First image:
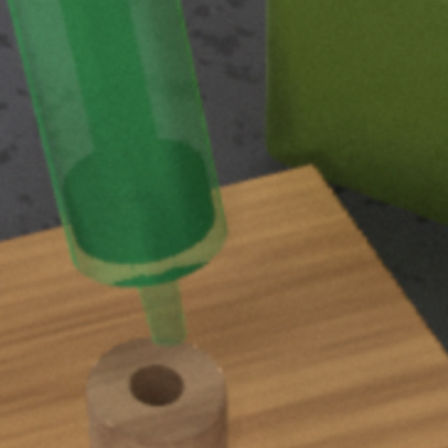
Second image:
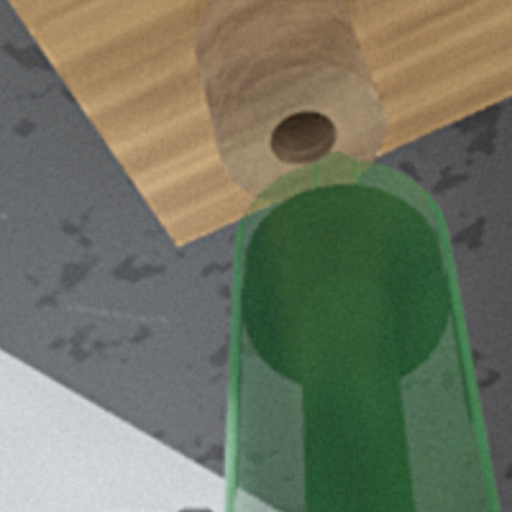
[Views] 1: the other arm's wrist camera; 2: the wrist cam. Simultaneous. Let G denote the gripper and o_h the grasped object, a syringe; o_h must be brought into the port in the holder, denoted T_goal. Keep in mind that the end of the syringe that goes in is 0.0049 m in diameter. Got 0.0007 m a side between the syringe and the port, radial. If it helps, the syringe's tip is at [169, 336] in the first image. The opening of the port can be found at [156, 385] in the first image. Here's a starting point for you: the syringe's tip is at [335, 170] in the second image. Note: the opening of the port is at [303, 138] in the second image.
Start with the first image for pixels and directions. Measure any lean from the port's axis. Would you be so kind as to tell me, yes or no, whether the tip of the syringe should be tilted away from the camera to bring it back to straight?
Yes

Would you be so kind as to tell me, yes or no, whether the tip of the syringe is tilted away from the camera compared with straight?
No

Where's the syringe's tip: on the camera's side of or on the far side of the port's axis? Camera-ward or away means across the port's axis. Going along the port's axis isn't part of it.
far side

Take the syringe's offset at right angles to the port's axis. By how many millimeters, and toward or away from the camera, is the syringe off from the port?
1.2 mm away from the camera.

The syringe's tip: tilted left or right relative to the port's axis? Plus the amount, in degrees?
right, 9°

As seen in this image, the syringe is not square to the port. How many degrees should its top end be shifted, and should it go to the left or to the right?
9 degrees, to the right
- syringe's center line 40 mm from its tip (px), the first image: [100, 32]
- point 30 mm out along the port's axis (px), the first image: [150, 189]
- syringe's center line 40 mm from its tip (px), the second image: [357, 474]
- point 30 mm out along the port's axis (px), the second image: [375, 368]
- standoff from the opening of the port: 6.8 mm
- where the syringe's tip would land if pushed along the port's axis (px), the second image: [320, 125]
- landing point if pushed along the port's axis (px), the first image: [171, 377]

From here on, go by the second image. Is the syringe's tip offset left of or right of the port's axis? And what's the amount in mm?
right, 1.9 mm

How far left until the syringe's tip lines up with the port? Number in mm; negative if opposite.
+1.9
